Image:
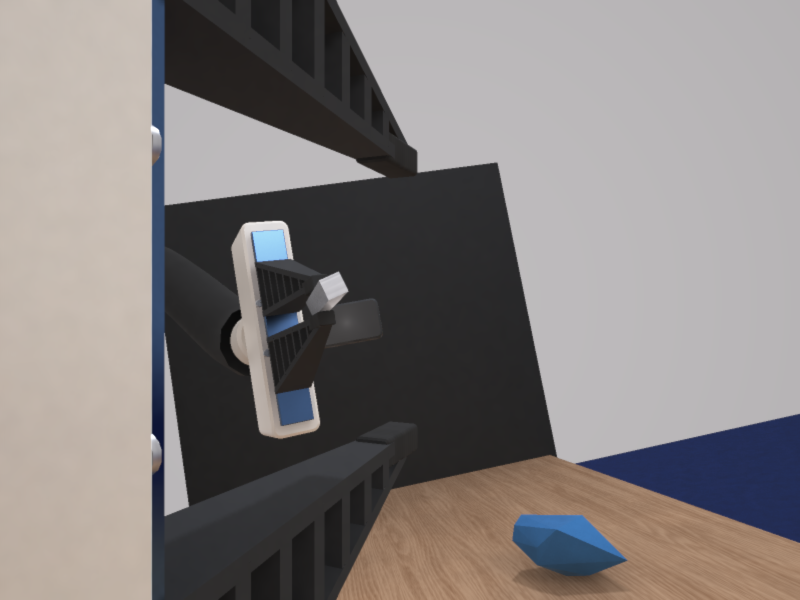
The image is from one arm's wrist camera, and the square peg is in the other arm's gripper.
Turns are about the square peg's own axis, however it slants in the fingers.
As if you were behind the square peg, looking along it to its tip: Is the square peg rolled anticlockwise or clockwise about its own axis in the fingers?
Clockwise
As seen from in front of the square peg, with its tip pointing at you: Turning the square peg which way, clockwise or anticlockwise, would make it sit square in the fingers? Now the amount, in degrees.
Clockwise, 16°
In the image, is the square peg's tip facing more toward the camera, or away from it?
Toward
